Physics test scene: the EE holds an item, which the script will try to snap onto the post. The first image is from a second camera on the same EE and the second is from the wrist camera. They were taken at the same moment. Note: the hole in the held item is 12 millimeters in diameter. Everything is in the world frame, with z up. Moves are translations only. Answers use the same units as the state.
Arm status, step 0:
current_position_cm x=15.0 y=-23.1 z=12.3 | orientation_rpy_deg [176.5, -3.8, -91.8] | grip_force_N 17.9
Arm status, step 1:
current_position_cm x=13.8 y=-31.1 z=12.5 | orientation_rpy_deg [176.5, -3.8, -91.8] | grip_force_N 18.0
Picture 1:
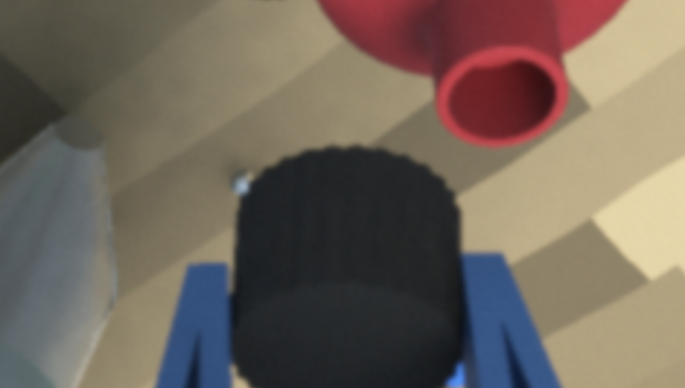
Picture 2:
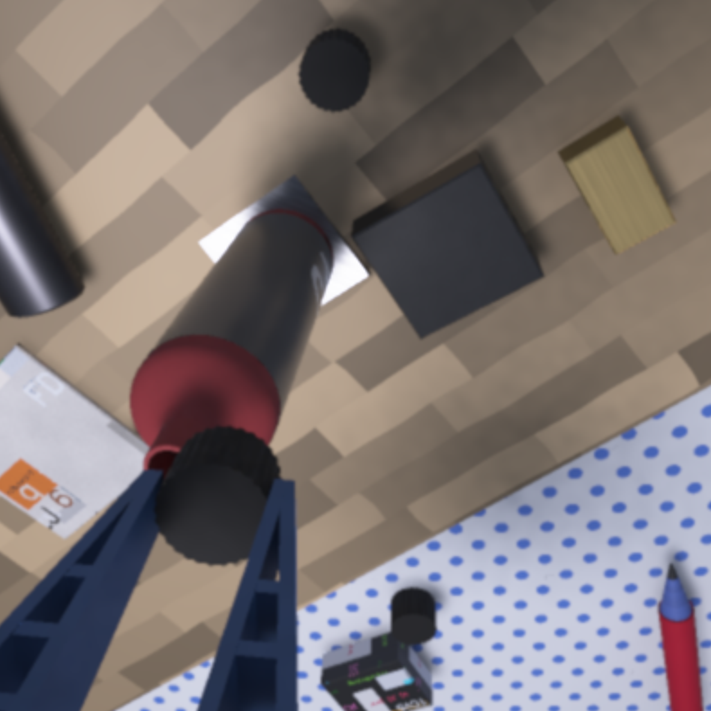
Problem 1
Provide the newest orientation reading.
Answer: [176.5, -3.8, -91.8]
